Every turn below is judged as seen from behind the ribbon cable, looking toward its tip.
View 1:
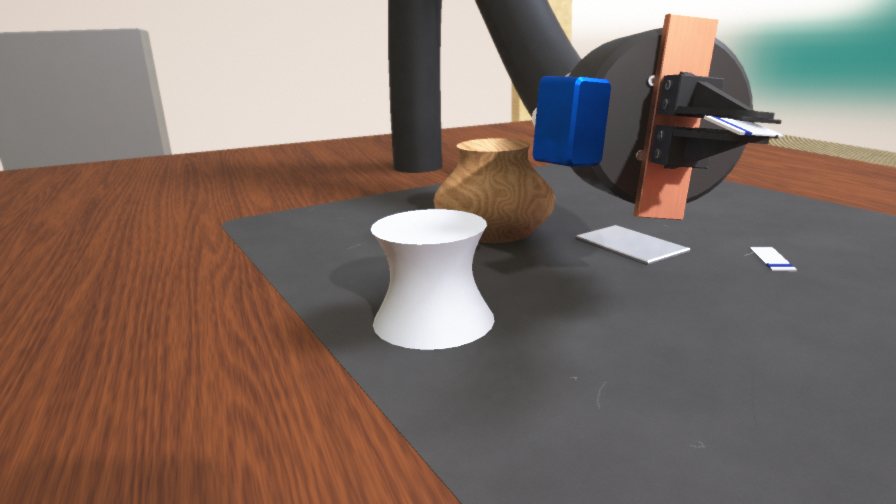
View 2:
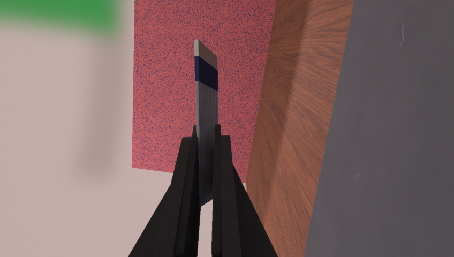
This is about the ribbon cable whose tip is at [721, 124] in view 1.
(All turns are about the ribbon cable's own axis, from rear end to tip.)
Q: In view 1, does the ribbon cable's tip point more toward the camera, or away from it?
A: toward

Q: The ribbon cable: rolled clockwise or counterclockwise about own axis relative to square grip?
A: counterclockwise

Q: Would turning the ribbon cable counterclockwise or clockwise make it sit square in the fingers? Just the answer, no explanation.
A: clockwise
